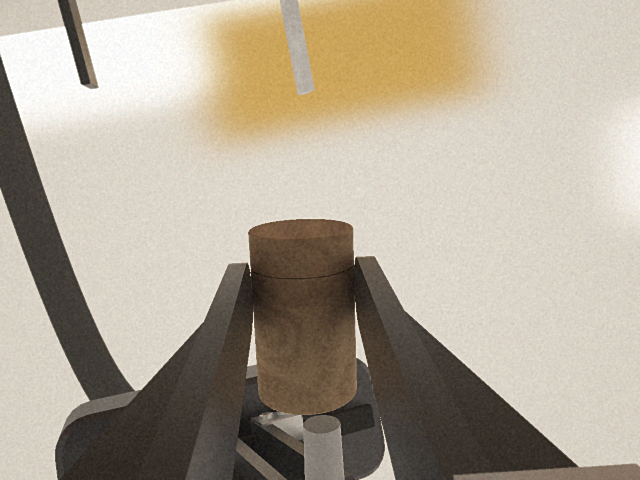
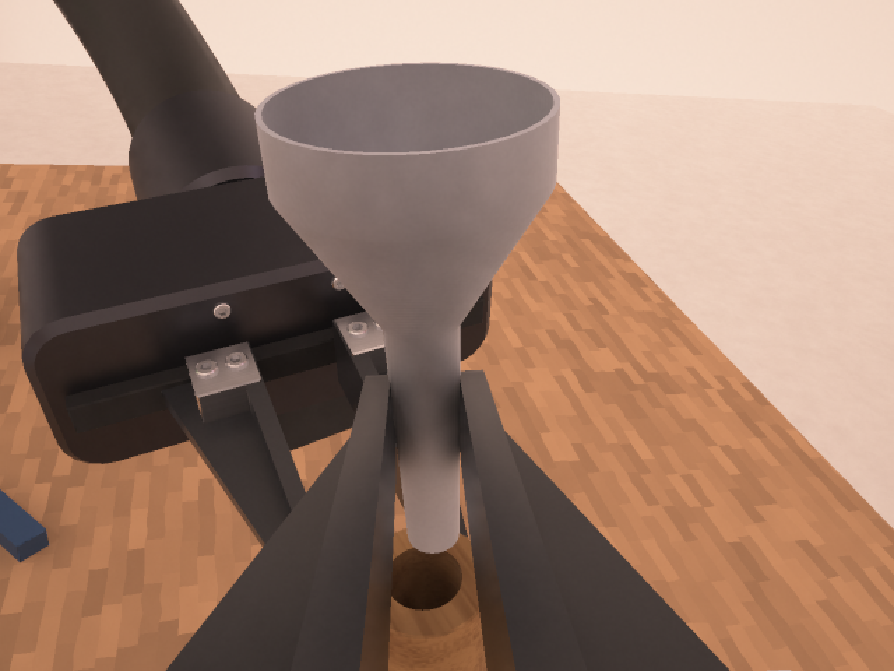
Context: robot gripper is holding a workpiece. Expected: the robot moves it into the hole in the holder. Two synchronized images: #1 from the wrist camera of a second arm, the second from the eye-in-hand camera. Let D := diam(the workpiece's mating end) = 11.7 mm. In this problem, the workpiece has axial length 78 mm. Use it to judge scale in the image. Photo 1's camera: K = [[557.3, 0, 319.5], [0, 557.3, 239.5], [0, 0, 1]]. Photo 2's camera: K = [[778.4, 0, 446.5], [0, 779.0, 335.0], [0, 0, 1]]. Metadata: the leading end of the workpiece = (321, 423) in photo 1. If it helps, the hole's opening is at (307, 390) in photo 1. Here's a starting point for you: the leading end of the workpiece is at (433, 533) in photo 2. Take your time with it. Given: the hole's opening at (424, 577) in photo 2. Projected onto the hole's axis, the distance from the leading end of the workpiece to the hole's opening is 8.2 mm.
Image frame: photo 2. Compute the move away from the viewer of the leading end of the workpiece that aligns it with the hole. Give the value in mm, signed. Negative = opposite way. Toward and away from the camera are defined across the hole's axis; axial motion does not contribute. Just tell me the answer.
-3.2
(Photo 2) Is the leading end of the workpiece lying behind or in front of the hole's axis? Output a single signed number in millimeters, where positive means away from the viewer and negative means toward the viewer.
+3.2
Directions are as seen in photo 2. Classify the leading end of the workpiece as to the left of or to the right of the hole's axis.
right
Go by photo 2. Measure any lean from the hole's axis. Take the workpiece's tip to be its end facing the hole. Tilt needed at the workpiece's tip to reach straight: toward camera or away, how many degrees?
Away, 3°
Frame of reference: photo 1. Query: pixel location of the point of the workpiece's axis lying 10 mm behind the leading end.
(323, 460)
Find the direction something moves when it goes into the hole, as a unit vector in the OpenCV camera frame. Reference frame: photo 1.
[-0.04, -0.98, -0.21]
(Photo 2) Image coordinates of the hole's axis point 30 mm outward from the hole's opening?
(416, 460)
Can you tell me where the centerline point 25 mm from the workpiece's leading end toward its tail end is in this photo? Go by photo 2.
(427, 426)
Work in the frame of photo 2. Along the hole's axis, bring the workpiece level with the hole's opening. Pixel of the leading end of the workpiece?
(434, 561)
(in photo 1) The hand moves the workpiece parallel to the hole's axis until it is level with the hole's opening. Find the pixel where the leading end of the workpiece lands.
(320, 394)
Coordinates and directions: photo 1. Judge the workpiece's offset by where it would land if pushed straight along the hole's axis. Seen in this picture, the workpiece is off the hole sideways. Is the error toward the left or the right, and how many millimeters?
Toward the right, 3.2 mm
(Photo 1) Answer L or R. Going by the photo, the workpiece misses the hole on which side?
R
